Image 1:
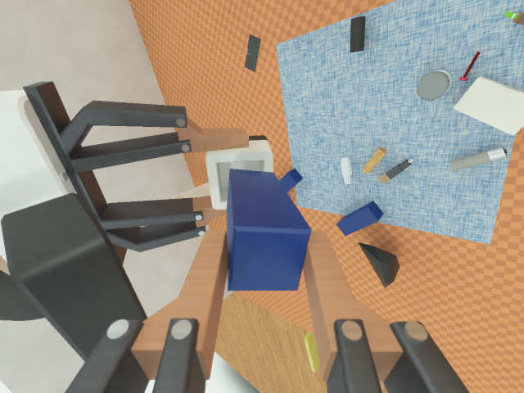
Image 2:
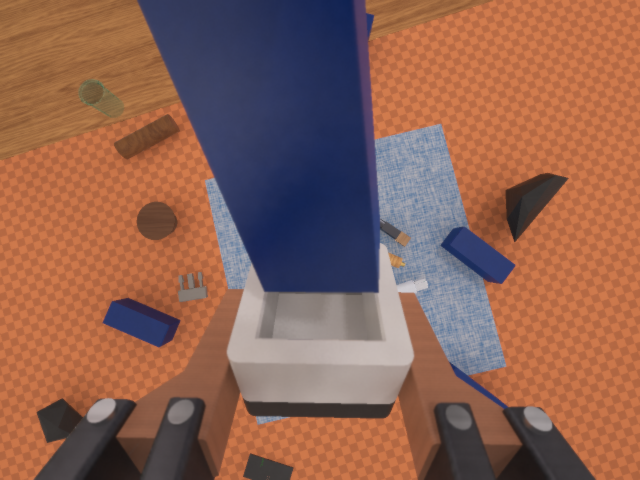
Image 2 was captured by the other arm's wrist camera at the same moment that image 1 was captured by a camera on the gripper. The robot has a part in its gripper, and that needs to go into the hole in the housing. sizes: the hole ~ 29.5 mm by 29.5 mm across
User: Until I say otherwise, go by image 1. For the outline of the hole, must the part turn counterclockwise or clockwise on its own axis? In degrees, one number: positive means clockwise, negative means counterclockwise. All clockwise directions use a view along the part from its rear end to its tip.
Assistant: -9

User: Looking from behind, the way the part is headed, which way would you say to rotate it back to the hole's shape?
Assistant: Counterclockwise.

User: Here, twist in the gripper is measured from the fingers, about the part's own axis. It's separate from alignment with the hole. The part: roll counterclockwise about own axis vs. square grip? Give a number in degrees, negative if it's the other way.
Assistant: -7

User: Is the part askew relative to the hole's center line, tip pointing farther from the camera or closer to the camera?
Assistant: farther

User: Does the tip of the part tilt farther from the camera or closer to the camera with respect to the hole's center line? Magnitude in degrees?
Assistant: farther, 11°

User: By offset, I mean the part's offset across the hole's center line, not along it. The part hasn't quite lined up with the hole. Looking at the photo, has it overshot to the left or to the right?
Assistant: It has overshot to the right.

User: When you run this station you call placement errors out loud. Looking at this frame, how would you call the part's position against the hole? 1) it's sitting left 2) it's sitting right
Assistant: 2

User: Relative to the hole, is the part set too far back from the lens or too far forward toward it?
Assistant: Too far back from the lens, 2.0 mm.

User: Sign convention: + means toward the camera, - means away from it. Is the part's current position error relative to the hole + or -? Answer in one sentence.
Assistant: The error is -.
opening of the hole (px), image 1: (241, 182)
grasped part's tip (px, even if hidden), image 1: (249, 190)
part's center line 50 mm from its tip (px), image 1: (259, 229)
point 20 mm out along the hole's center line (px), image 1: (242, 199)
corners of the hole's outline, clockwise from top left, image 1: (216, 163), (263, 161), (263, 199), (221, 201)
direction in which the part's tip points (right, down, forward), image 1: [-0.14, -0.37, 0.92]
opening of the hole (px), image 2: (321, 290)
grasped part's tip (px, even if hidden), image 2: (328, 256)
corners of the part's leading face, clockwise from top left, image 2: (295, 231), (376, 227), (374, 292), (271, 291)
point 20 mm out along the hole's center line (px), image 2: (322, 232)
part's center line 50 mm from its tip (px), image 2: (279, 34)
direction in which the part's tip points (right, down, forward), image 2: [0.18, 0.78, 0.60]
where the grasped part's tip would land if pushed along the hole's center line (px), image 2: (327, 277)
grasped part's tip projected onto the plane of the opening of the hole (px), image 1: (248, 184)

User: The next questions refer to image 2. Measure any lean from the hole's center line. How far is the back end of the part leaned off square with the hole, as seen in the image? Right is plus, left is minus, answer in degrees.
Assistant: -11°

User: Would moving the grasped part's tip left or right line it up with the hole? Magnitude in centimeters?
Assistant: left, 0.16 cm

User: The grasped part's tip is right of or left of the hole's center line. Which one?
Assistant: right
